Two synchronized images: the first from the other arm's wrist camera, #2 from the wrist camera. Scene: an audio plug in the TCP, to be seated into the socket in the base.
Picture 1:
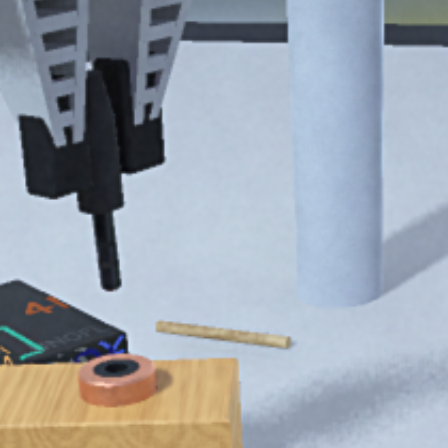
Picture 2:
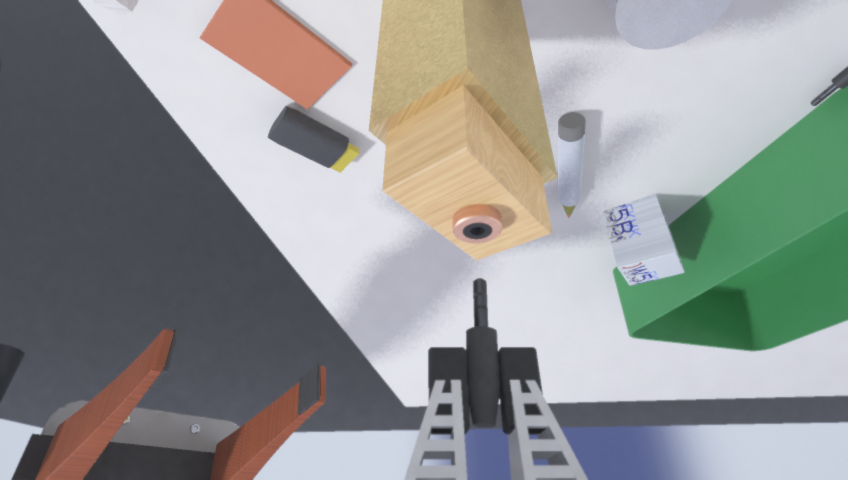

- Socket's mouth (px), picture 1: (116, 368)
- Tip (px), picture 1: (111, 288)
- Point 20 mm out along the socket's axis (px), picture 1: (105, 256)
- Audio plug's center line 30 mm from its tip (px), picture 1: (88, 106)
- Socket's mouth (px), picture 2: (477, 231)
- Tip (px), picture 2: (479, 280)
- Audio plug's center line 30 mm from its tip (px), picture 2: (483, 401)
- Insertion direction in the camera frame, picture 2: [0.01, -0.83, 0.55]
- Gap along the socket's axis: 14.6 mm
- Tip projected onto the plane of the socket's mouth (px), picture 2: (476, 233)
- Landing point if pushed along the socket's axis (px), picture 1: (119, 369)

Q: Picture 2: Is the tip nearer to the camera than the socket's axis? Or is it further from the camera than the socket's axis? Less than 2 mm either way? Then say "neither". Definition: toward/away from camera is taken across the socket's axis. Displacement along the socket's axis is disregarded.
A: neither

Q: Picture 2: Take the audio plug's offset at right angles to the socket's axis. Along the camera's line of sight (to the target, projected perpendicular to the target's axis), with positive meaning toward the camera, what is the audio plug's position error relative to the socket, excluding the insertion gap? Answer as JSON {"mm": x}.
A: {"mm": -1.0}

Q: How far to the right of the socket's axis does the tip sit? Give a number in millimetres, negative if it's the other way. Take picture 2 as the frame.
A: -0.3

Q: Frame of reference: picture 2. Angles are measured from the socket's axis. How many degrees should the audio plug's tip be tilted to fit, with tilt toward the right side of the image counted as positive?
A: -2°
